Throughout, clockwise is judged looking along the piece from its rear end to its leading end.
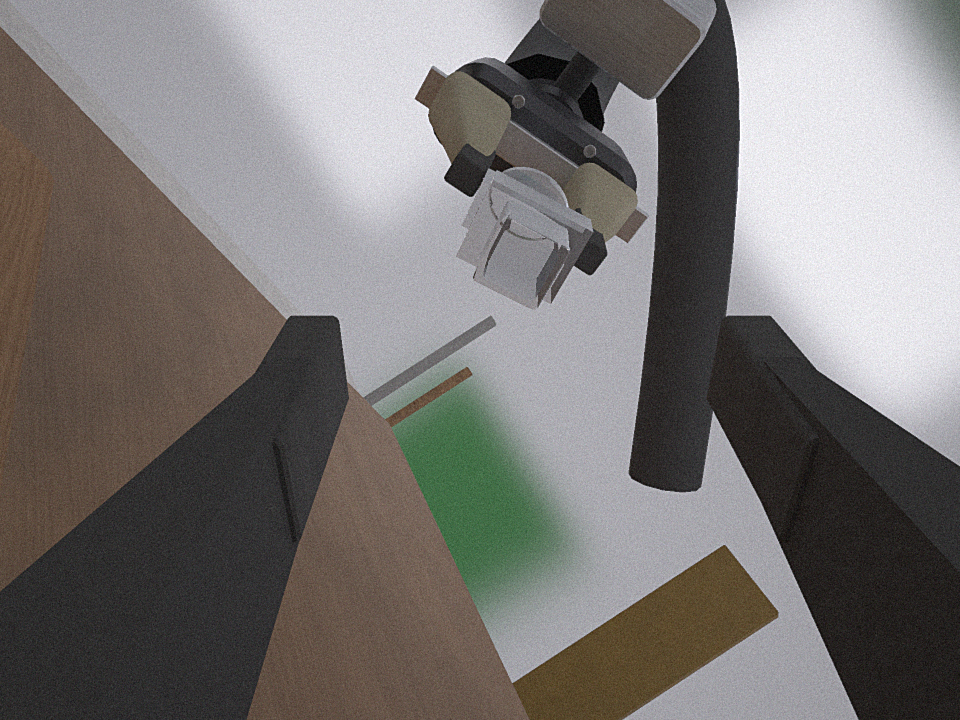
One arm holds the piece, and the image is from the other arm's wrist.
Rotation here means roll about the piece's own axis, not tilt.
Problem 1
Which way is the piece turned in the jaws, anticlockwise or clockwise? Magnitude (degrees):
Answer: 6° clockwise
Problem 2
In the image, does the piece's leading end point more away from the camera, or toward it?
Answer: Toward
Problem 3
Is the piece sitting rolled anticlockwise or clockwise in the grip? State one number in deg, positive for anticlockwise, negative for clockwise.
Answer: -6
